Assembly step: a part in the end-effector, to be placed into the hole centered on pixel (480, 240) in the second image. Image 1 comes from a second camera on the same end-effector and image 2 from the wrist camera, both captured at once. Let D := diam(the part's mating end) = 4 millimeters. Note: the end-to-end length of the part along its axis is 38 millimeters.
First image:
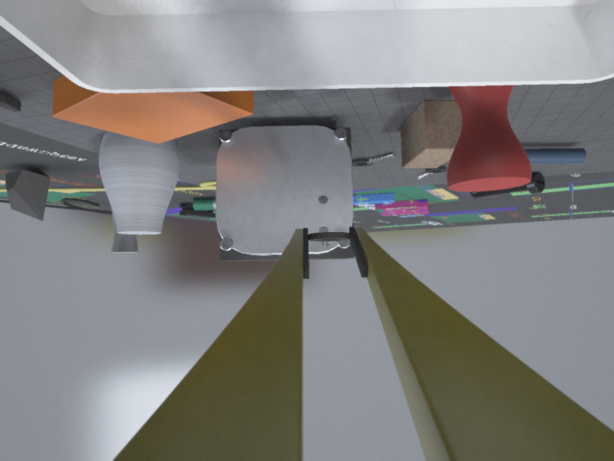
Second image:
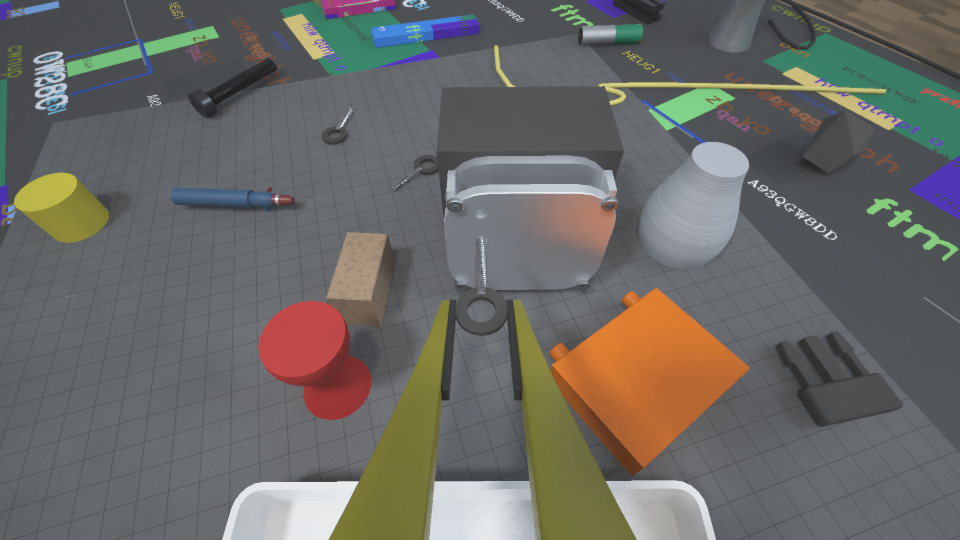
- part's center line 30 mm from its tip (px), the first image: [329, 236]

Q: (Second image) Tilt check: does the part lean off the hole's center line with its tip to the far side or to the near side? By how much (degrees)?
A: near side, 1 degree

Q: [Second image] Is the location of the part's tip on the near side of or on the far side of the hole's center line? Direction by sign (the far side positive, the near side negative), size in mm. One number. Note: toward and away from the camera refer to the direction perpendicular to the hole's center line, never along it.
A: -23.2

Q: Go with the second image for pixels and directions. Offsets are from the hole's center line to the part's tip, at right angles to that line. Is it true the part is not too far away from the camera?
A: Yes
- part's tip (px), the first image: [326, 242]
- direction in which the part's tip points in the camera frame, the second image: [-0.01, -0.82, 0.58]

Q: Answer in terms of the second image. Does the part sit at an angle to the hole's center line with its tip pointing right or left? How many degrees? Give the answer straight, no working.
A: 0 degrees
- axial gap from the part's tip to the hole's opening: 19.3 mm
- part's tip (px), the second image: [480, 240]
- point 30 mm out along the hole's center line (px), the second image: [481, 299]
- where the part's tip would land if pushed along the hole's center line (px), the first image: [324, 244]
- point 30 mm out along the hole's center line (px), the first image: [325, 188]
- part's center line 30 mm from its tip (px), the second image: [481, 313]
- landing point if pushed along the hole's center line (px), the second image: [480, 201]
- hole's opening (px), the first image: [323, 199]

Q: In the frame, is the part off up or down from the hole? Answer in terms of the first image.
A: down
